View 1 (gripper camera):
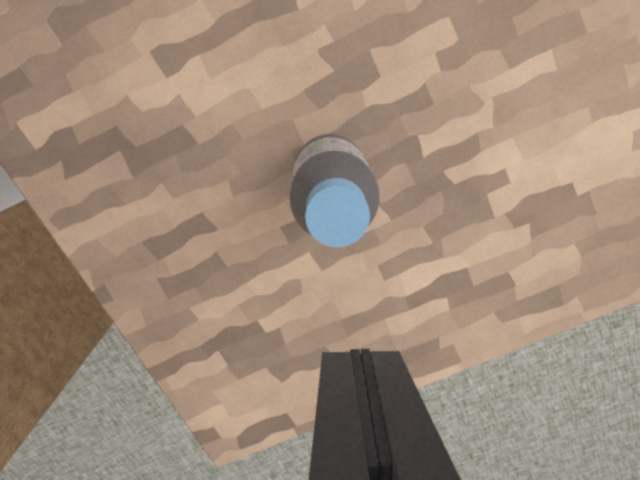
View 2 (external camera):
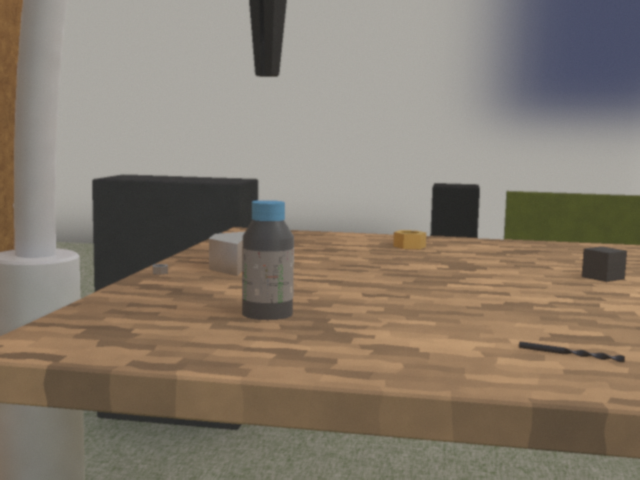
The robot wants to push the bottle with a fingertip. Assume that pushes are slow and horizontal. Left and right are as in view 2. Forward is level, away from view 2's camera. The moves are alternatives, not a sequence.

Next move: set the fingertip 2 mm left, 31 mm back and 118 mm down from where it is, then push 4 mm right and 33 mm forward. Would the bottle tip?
Yes.

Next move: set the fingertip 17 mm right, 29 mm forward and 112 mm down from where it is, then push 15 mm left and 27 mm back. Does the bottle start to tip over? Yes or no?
Yes

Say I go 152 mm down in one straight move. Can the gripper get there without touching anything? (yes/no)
no

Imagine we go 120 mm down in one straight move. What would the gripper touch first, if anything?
The bottle

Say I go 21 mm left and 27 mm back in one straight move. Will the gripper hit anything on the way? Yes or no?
No

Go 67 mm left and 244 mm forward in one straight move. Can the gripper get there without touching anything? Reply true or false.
true

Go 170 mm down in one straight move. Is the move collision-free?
No.
